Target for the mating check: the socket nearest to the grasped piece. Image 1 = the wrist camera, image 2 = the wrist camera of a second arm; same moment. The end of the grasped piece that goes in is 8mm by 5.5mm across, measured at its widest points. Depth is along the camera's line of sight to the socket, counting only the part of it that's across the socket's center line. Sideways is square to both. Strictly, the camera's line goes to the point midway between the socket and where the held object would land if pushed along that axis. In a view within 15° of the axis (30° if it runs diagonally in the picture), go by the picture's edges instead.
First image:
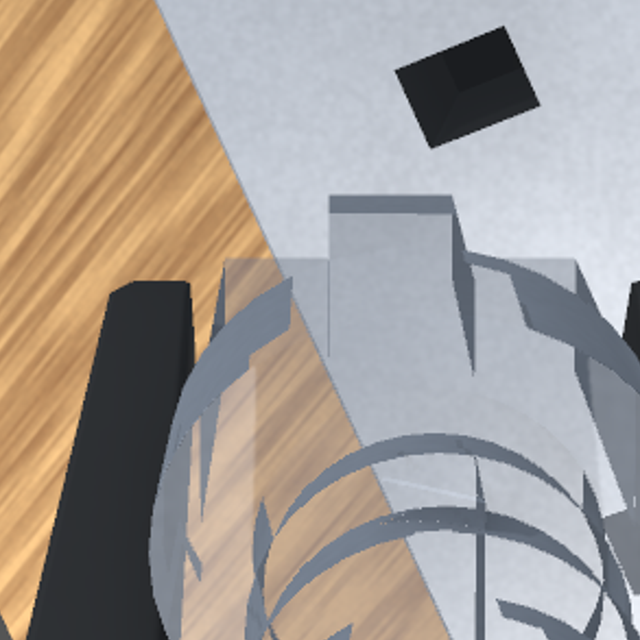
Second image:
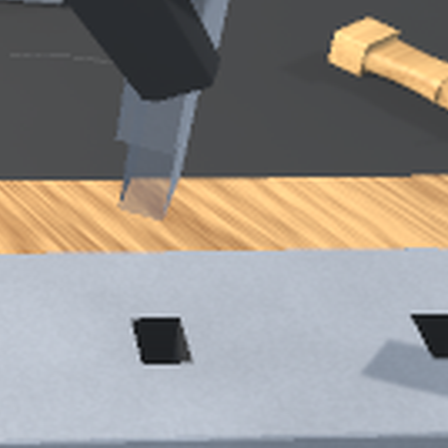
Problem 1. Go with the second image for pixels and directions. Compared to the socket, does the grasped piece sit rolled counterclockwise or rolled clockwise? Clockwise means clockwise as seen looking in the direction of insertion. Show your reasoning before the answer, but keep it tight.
Across its leading end, its midline runs from (127, 188) to (170, 200)
Matched to the socket, that would run from (126, 195) to (171, 193)
So it's rolled about 25° clockwise
Answer: clockwise

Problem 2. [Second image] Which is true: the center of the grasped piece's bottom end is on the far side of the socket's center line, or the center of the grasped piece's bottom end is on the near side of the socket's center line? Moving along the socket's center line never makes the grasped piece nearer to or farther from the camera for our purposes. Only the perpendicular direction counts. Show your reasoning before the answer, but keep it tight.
The second image: leading end at (149, 194), socket at (161, 340)
The first image: leading end at (390, 235), socket at (467, 88)
Let g be the gap along the axis, d the offset away from the second image's camera, and s the offset to the right in the second image
s ≈ -4.3 mm
In the second image it looks 17.5 mm out along the axis: 0.77 g + 0.64 d + 0.01 s = 17.5
In the first image it looks -0.2 mm across the axis (right is positive): -0.83 d - 0.56 s = -0.2
Solving: g = 20.2 mm, d = 3.1 mm
Answer: far side

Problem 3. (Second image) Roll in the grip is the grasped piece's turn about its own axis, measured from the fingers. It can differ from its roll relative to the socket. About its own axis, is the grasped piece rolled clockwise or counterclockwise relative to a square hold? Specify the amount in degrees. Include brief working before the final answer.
Across its leading end, its midline runs from (127, 188) to (170, 200)
Square in the fingers, that would run from (127, 188) to (170, 200)
So it's rolled about 0°
Answer: 0 degrees

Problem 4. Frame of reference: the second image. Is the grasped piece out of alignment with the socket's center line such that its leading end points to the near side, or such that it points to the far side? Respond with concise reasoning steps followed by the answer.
If it were straight, the grasped piece would be seen about 56° from end-on
It's seen about 45° from end-on
Its rear end leans 56 - 45 = 11° to the near side, so its leading end points to the far side
Answer: far side

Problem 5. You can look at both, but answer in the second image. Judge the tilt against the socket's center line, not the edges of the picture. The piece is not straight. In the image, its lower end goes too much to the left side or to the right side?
left

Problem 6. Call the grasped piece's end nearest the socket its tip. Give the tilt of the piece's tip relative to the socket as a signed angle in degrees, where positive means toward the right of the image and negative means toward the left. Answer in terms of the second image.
-2°

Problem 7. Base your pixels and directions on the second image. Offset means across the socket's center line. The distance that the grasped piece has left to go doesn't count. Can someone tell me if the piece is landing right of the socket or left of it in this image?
It's landing left of it.

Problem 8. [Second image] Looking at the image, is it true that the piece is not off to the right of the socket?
Yes
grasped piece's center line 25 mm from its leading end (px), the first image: (405, 362)
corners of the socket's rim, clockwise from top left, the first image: (394, 70), (504, 25), (541, 106), (430, 149)
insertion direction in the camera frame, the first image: [0.19, -0.14, 0.97]
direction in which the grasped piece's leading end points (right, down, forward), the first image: [0.00, -0.08, 1.00]
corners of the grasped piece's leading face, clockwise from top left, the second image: (136, 167), (179, 179), (162, 222), (118, 210)
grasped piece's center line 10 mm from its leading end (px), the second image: (160, 135)
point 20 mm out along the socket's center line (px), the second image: (182, 215)
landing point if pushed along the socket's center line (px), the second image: (131, 320)
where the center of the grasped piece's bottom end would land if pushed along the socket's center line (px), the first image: (434, 147)
